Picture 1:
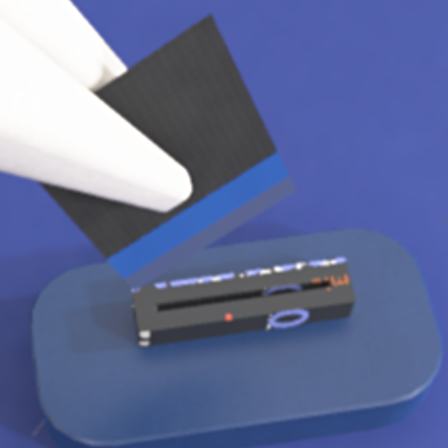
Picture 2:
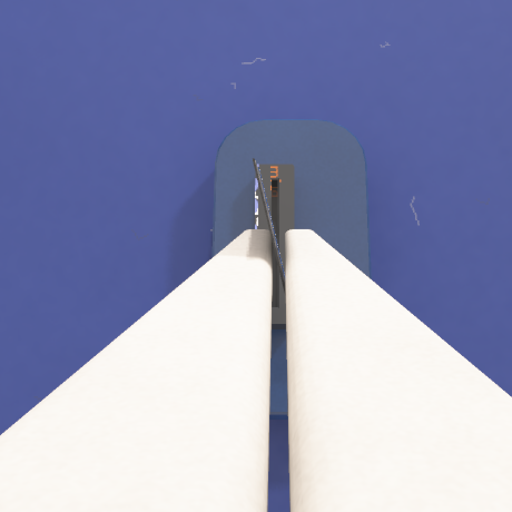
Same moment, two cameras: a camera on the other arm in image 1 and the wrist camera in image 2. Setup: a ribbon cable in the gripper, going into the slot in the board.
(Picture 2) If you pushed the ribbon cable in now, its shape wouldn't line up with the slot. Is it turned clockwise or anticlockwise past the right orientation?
It's turned anticlockwise past it.
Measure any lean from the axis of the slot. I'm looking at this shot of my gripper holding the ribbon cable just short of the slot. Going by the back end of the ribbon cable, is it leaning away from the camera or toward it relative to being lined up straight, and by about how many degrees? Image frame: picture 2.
Toward the camera, 22°
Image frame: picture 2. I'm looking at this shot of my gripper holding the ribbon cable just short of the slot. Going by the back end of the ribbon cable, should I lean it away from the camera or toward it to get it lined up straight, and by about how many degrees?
Away from the camera, 22°
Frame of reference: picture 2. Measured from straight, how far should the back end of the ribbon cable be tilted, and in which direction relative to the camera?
22°, away from the camera
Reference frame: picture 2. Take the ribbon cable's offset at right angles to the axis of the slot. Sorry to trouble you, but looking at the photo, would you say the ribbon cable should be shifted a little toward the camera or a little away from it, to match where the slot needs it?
away
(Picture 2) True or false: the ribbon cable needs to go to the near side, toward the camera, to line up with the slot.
False
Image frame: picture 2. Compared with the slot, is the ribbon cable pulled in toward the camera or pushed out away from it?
Pulled in
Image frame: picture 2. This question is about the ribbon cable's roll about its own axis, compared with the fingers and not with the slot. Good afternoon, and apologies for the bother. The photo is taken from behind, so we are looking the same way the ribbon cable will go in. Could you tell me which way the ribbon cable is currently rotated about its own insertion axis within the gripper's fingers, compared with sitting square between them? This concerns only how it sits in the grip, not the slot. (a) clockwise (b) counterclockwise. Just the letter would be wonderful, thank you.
b
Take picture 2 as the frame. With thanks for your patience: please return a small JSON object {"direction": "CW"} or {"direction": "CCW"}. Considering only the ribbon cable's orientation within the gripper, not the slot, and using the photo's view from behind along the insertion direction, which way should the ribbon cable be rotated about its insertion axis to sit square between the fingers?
{"direction": "CW"}
